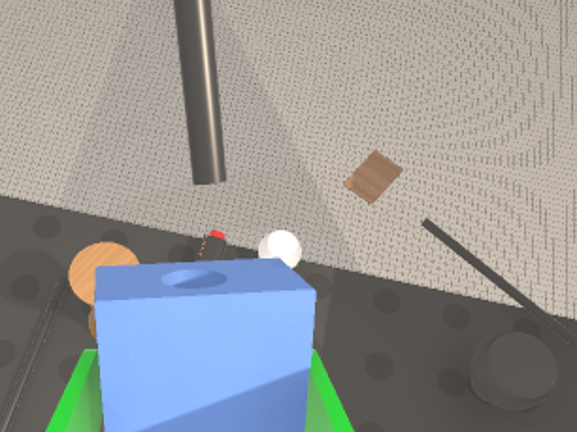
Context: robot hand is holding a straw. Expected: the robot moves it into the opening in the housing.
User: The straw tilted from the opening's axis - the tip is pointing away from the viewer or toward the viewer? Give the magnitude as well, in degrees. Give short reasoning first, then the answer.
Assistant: If it were straight, the straw would be seen about 82° from end-on
It's seen about 83° from end-on
Its tail end leans 83 - 82 = 1° away from the viewer, so its tip points toward the viewer
Answer: 1 degree toward

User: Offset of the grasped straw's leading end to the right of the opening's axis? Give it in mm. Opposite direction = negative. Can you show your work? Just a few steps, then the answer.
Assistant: Tip at [209, 182], opening at [194, 278]
Gap along the axis ≈ 23.0 mm
Pushed straight in, it lands at [210, 283]
Its miss has a component of 15.8 px to the right
Scale that way ≈ 4.23 px/mm
Offset = 15.8 / 4.23 = 3.7 mm
Answer: 3.7
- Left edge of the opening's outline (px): [161, 278]
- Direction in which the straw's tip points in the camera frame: [0.11, 0.92, 0.37]
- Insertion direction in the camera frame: [0.01, 0.92, 0.38]
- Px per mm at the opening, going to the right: 4.2
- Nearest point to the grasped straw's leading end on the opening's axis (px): [193, 179]
